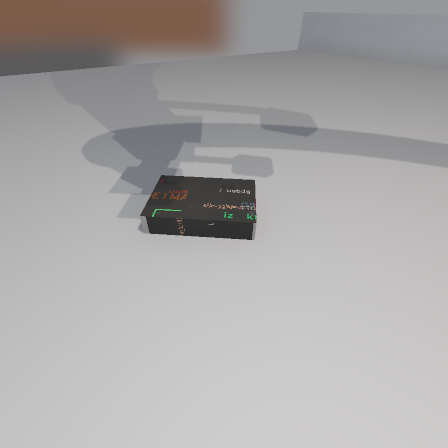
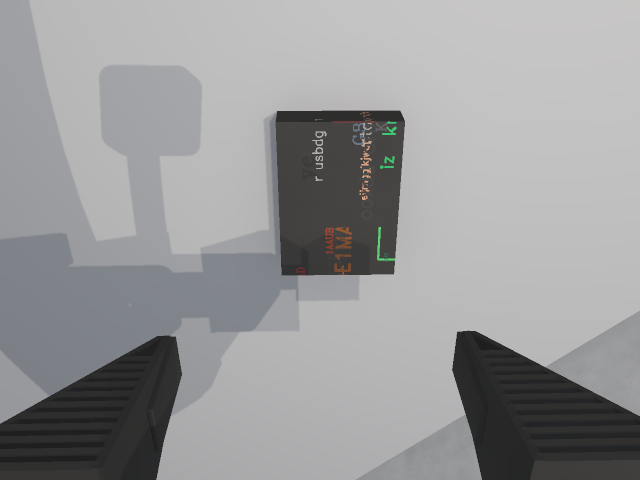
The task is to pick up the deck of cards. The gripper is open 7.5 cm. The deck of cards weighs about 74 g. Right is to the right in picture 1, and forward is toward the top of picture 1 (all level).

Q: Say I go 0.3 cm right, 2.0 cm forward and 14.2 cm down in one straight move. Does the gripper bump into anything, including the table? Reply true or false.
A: false
